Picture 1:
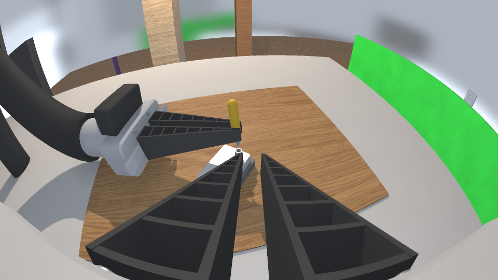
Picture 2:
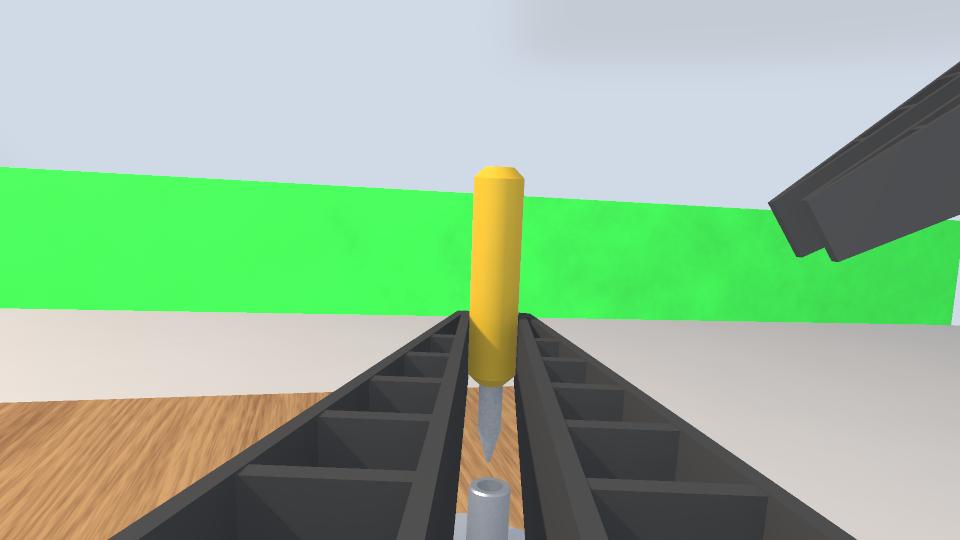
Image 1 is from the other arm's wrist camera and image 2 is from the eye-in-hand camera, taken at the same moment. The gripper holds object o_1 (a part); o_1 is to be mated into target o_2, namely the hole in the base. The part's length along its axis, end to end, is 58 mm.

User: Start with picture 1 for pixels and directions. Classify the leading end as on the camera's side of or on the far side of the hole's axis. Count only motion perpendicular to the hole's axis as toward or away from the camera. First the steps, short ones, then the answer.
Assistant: Picture 1: leading end at (238, 147), hole at (238, 150)
Picture 2: leading end at (488, 461), hole at (489, 485)
Let g be the gap along the axis, d the offset away from picture 1's camera, and s the offset to the right in picture 1
s ≈ 0.1 mm
In picture 1 it looks 3.9 mm out along the axis: 0.7 g + 0.71 d = 3.9
In picture 2 it looks -0.6 mm across the axis (right is positive): -0.99 d - 0.14 s = -0.6
Solving: g = 5.0 mm, d = 0.6 mm
Answer: far side

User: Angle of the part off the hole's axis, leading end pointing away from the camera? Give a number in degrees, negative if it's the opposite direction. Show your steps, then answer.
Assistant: If it were straight, the part would be seen about 46° from end-on
It's seen about 47° from end-on
Its upper end leans 47 - 46 = 1° away from the camera, so its leading end points towards the camera
Answer: -1

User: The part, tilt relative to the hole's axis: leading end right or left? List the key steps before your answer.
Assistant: Leading end at (238, 147)
50 mm back along its center line: (233, 107)
If it were straight, that would be at (236, 108)
The difference has a component of 3.7 px left
At about 1.08 px/mm, that's 3.7 / 1.08 = 3.4 mm
Its upper end leans asin(3.4 / 50) = 4° that way, so its leading end points right
Answer: right
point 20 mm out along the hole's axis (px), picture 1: (237, 137)
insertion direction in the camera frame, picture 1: [0.00, 0.74, 0.67]
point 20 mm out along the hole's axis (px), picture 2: (495, 388)
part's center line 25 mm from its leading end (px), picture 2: (492, 341)
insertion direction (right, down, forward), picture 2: [-0.05, 0.99, 0.10]
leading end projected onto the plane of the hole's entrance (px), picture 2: (486, 485)
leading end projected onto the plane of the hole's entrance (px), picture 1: (238, 150)
